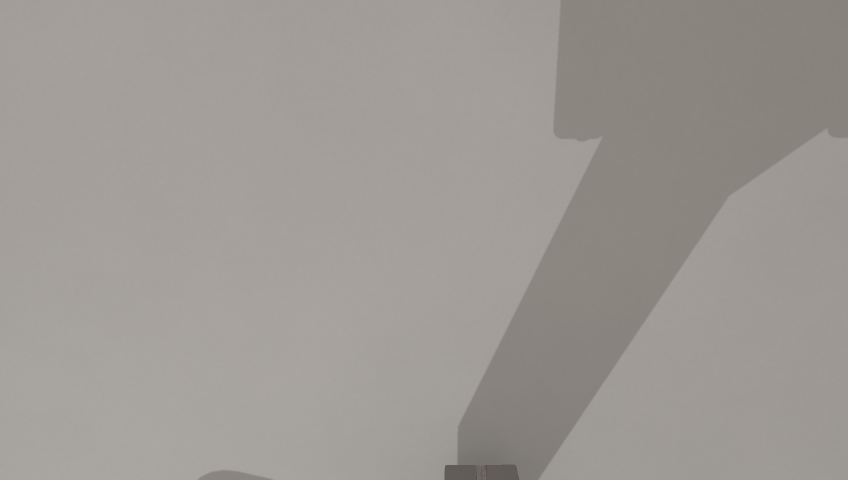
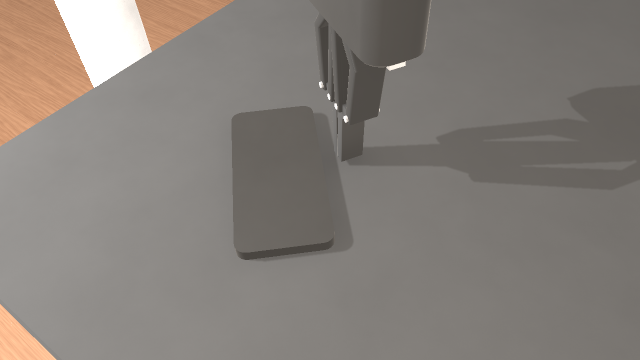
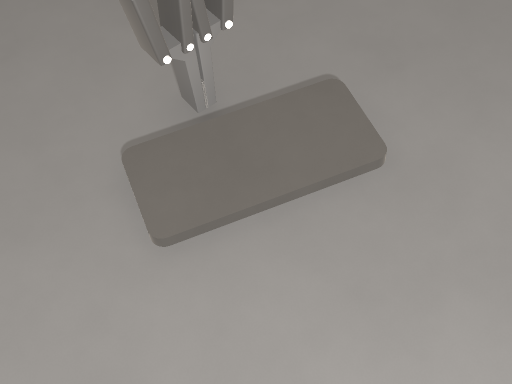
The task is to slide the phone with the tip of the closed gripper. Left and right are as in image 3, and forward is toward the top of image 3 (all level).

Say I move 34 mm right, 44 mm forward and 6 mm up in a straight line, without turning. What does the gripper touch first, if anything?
Nothing
